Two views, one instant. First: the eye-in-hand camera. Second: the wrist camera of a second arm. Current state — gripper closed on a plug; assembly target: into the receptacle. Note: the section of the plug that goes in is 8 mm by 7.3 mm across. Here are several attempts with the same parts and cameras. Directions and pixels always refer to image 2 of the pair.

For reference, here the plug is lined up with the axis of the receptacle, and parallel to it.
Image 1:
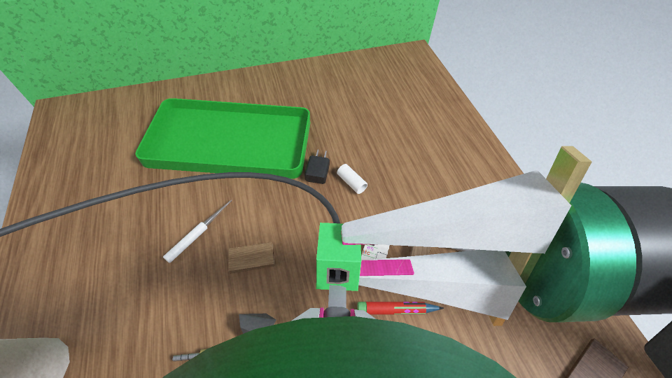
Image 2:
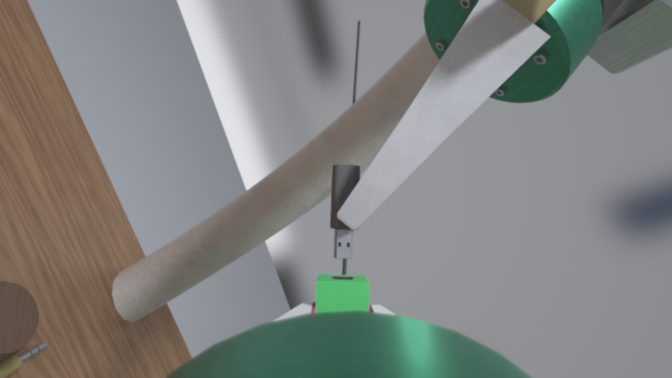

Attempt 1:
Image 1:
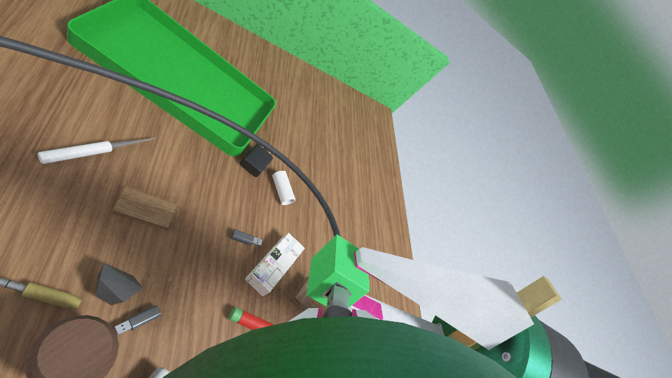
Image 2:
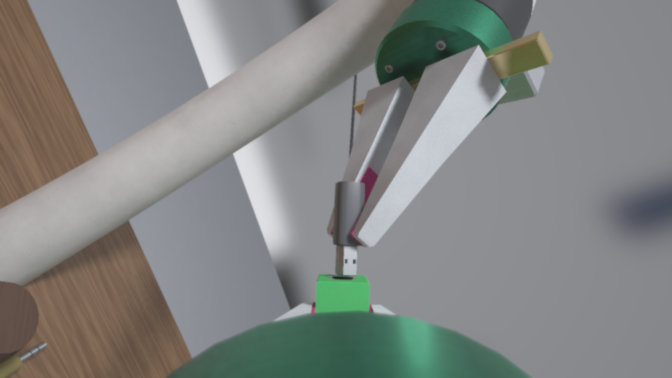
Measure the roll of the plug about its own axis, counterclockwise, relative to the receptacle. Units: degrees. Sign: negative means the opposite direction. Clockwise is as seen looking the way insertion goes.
17
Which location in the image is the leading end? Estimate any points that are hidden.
(346, 274)
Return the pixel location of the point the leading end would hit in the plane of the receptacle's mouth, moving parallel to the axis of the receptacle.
(346, 278)

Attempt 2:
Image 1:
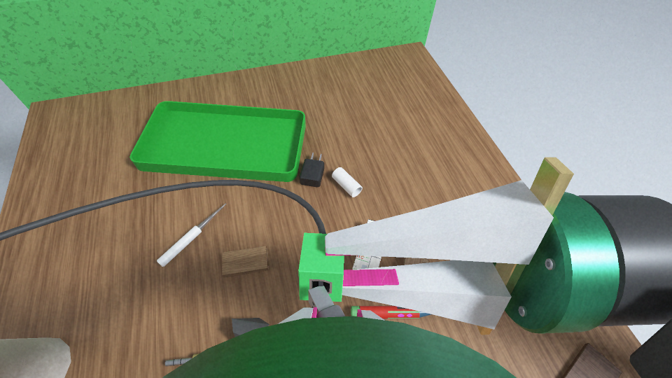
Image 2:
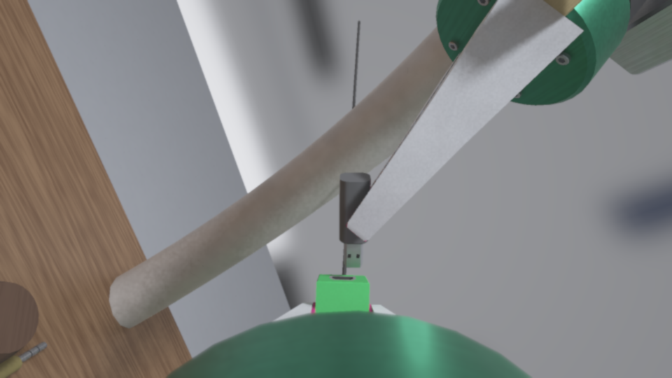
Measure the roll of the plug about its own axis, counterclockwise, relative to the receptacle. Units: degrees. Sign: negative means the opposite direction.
0
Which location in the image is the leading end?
(353, 263)
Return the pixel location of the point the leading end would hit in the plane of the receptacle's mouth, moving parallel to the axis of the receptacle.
(352, 277)

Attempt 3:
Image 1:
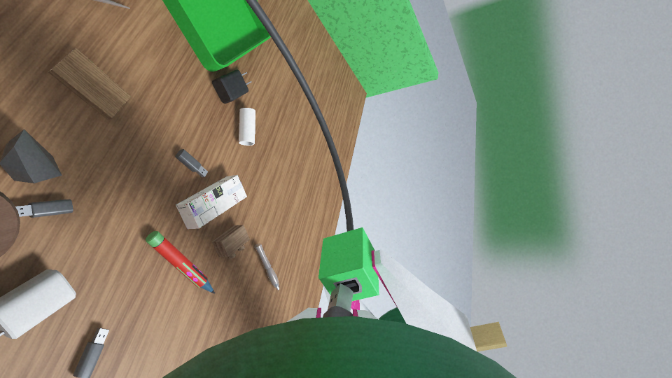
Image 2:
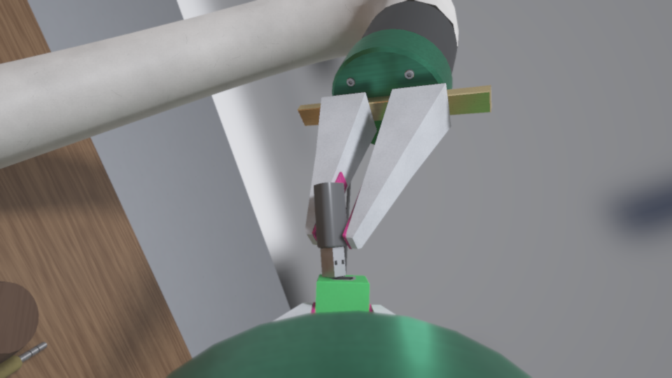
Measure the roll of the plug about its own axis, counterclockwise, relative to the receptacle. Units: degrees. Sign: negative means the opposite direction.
36
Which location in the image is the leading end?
(335, 276)
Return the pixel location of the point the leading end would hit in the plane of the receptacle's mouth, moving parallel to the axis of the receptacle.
(335, 278)

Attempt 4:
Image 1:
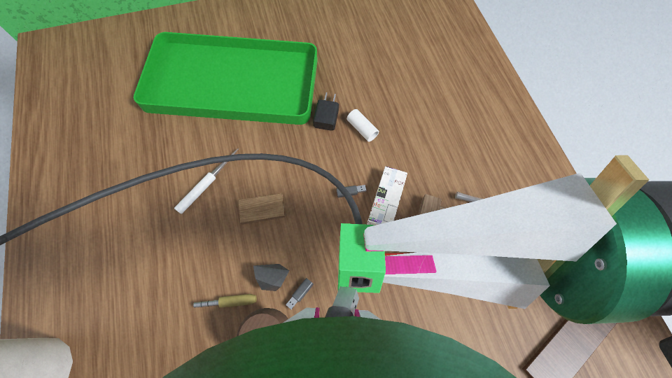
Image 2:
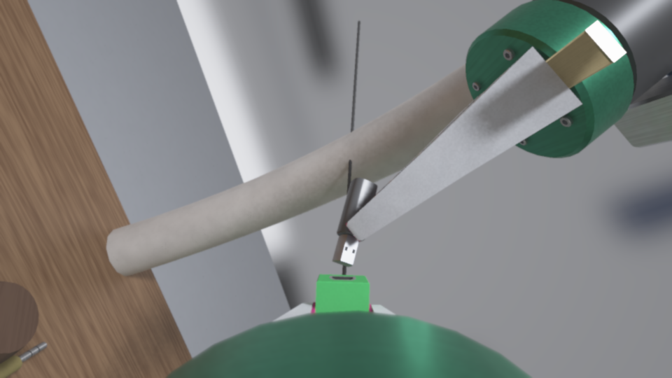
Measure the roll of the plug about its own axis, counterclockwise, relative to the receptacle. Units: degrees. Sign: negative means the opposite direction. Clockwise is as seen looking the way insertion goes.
19
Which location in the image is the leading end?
(343, 263)
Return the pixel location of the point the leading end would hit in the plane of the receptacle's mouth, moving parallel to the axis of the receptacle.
(342, 276)
